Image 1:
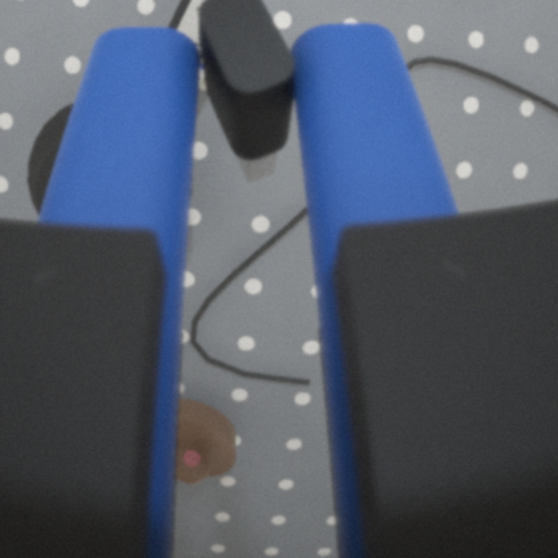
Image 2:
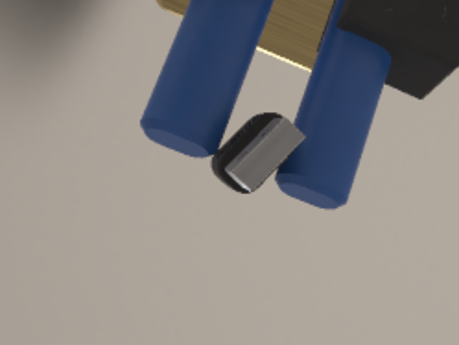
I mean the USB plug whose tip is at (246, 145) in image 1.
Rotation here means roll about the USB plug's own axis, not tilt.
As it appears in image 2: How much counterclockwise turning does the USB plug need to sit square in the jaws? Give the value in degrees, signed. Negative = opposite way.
22
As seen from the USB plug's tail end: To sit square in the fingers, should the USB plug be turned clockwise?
Yes
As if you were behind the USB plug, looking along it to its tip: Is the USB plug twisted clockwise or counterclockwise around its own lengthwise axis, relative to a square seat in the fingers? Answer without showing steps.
Counterclockwise
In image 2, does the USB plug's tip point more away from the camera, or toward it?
Toward
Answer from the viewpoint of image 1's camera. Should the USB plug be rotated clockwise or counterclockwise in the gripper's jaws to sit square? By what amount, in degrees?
22° clockwise
